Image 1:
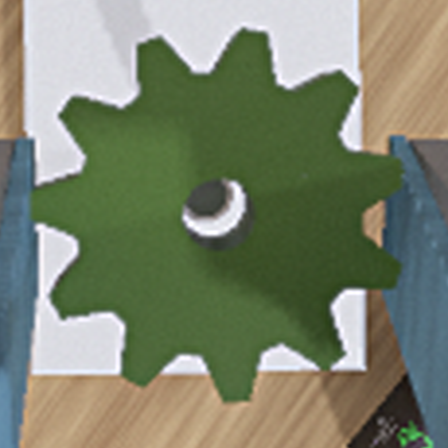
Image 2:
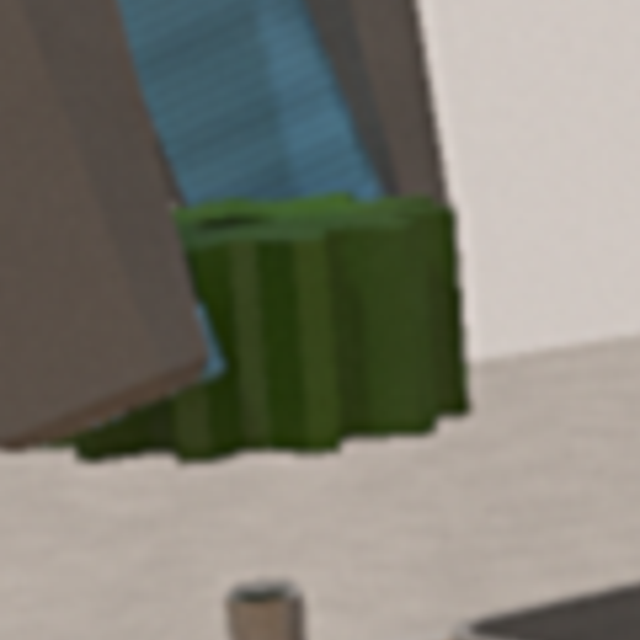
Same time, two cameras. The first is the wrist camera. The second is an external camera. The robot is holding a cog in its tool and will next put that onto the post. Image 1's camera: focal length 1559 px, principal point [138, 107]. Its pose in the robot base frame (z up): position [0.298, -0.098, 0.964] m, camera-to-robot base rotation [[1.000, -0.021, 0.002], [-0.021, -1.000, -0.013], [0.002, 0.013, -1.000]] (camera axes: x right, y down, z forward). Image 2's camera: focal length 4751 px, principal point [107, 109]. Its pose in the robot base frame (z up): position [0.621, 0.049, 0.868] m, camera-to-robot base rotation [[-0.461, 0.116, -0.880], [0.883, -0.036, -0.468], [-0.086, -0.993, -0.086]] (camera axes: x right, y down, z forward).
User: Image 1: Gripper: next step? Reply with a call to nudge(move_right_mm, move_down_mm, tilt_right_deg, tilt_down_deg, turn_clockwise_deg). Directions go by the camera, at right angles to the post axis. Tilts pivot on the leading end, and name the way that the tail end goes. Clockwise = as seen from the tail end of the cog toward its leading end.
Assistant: nudge(-0.1, 0.0, 0, 0, 0)
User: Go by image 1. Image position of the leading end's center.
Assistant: [211, 203]
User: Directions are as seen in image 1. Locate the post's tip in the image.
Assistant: [205, 194]
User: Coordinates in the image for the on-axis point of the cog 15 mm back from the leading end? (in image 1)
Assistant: [218, 214]
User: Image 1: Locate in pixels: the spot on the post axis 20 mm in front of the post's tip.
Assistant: [215, 209]
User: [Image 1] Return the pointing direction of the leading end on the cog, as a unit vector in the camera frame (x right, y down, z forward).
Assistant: [0.00, -0.01, 1.00]
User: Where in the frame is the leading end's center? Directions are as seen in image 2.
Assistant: [249, 426]
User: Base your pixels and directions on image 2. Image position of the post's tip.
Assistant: [263, 585]
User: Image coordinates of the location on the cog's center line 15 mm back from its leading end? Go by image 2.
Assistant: [234, 228]
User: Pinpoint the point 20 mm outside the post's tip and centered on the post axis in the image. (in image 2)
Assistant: [241, 322]
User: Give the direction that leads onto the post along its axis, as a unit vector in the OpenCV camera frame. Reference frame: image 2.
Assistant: [0.09, 0.99, 0.09]
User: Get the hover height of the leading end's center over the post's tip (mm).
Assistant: 12 mm
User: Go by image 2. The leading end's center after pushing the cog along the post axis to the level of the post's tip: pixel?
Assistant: [263, 585]
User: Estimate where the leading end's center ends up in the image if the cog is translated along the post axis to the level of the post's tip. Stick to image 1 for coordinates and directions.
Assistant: [205, 194]
